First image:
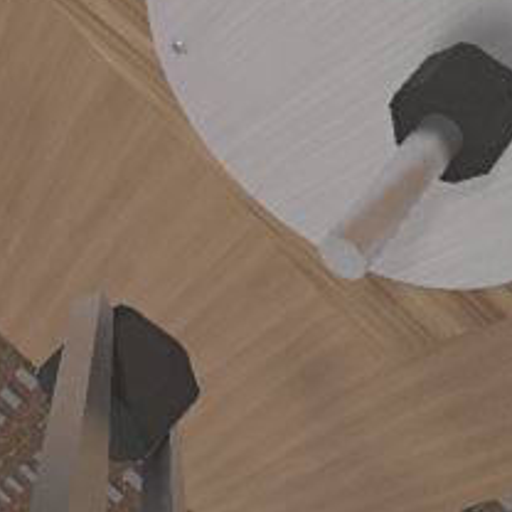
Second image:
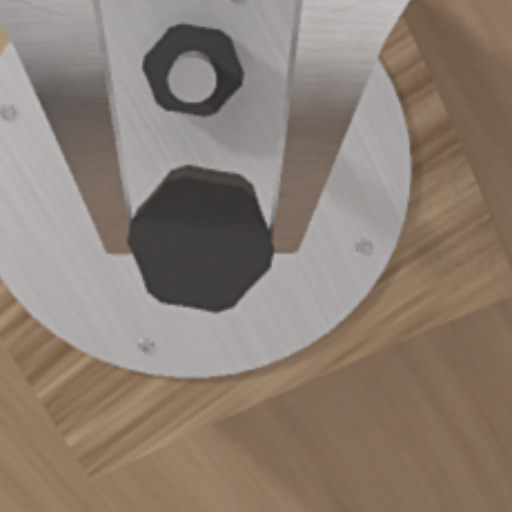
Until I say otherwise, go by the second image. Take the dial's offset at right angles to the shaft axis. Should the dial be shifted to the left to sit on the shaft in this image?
Yes

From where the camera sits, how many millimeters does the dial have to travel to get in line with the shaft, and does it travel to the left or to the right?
2 mm, to the left

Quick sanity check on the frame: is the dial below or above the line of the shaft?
Below
